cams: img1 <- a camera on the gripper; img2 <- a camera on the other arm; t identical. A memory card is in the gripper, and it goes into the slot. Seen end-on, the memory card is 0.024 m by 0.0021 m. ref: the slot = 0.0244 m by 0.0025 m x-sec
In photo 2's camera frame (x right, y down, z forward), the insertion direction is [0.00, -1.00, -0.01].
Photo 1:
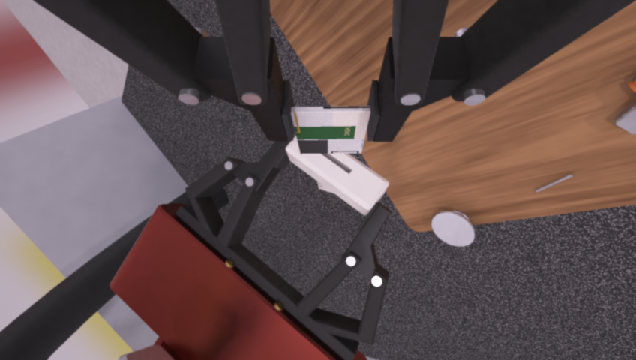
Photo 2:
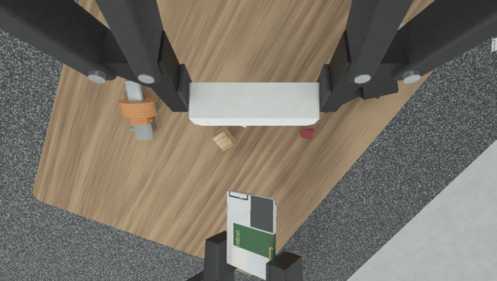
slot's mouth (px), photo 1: (330,157)
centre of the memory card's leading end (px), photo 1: (330,151)
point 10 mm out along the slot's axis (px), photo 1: (330,149)
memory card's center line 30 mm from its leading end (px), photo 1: (330,112)
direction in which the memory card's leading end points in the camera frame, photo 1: [0.02, 0.31, 0.95]
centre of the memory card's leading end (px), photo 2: (250,194)
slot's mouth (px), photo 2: (264,124)
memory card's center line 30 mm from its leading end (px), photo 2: (249,266)
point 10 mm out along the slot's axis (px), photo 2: (264,147)
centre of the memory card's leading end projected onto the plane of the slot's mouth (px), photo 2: (250,123)
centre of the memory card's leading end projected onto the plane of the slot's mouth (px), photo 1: (332,174)

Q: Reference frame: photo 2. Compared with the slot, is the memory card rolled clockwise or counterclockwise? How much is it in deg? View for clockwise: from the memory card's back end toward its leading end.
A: counterclockwise, 38 degrees

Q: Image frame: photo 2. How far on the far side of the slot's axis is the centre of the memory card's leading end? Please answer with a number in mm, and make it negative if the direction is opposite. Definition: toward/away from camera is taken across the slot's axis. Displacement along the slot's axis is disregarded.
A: -7

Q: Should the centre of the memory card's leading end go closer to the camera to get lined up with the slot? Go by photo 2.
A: no

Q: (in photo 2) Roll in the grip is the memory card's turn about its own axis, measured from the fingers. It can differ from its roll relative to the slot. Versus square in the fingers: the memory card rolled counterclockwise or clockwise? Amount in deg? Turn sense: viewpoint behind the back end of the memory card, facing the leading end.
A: counterclockwise, 1 degree
